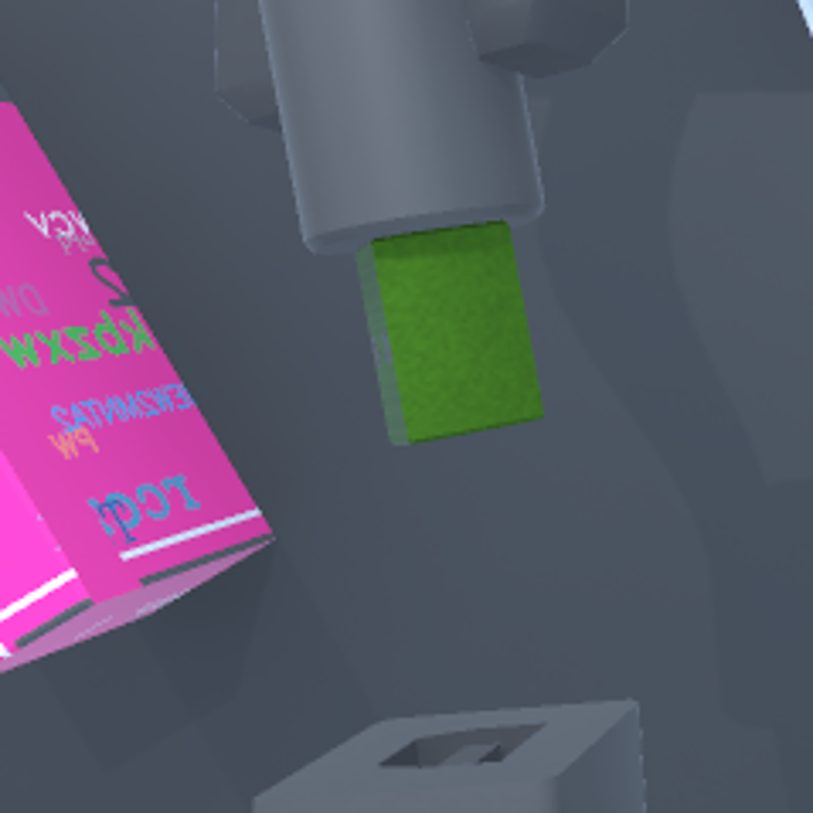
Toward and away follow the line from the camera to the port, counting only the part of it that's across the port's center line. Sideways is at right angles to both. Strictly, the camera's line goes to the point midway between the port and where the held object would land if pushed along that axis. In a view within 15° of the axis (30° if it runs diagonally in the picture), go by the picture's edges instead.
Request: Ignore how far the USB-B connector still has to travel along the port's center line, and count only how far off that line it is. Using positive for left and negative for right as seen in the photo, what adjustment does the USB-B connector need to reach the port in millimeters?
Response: +1.4 mm
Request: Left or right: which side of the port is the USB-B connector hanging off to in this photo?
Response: right
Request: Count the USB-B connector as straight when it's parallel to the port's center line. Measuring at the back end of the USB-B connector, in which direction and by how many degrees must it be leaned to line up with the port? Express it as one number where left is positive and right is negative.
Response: -6.0°
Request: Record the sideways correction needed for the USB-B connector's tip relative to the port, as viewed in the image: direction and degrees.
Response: Left, 6.0°
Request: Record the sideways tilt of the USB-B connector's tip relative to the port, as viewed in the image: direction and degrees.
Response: Right, 6.0°
